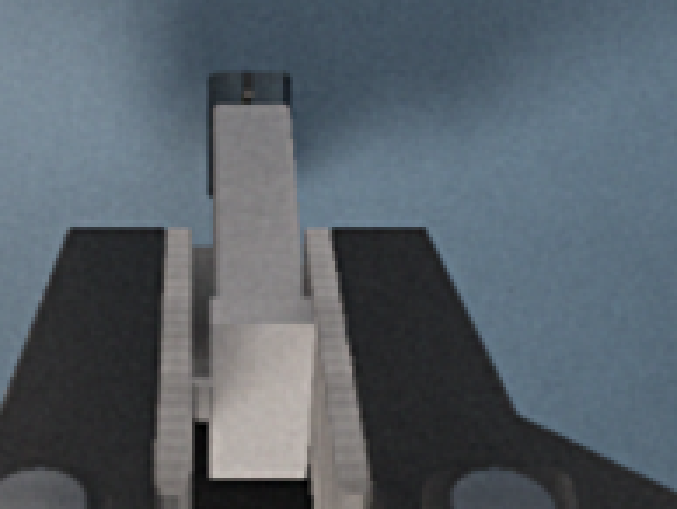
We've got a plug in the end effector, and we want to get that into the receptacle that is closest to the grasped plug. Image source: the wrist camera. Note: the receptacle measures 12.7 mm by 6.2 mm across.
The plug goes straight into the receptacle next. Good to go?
Yes. It's lined up and straight, so guide it straight in.
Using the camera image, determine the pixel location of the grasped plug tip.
(250, 165)
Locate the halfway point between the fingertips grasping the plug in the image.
(246, 301)
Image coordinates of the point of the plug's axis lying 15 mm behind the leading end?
(256, 320)
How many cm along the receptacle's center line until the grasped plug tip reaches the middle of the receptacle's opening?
0.31 cm
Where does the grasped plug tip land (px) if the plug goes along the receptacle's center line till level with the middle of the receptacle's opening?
(248, 137)
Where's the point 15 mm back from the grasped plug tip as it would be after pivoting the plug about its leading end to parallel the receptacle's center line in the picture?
(256, 320)
